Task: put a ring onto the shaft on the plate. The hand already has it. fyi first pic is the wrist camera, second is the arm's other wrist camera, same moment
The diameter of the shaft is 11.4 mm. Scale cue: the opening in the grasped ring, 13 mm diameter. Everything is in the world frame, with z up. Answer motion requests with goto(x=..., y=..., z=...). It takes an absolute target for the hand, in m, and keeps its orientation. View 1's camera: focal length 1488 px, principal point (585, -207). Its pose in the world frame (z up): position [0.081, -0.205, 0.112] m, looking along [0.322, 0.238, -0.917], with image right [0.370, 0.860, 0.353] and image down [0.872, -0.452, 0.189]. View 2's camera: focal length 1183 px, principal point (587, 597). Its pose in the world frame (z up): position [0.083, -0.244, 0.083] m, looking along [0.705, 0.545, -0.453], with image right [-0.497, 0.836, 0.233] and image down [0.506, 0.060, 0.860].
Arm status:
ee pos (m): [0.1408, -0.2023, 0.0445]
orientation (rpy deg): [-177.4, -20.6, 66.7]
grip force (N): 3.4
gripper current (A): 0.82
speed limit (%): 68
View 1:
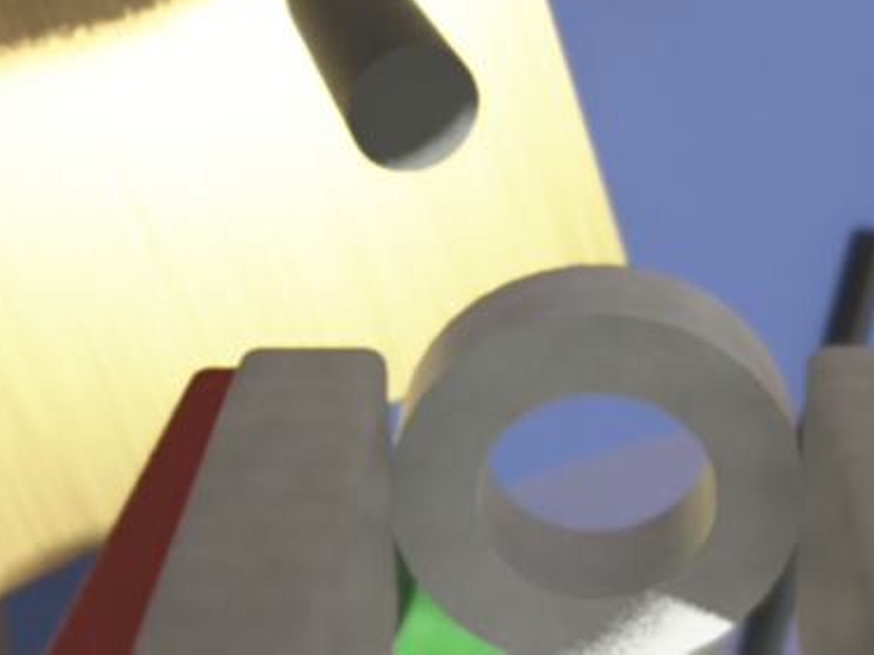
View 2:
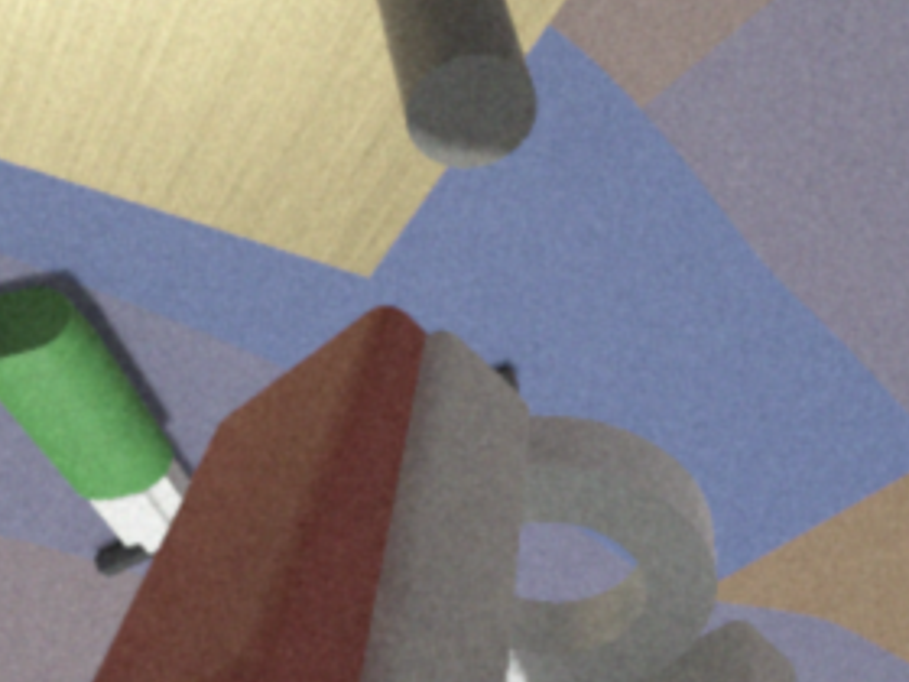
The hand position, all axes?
[0.1408, -0.2023, 0.0445]
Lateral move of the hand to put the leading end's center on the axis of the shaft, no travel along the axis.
goto(x=0.1380, y=-0.2012, z=0.0445)
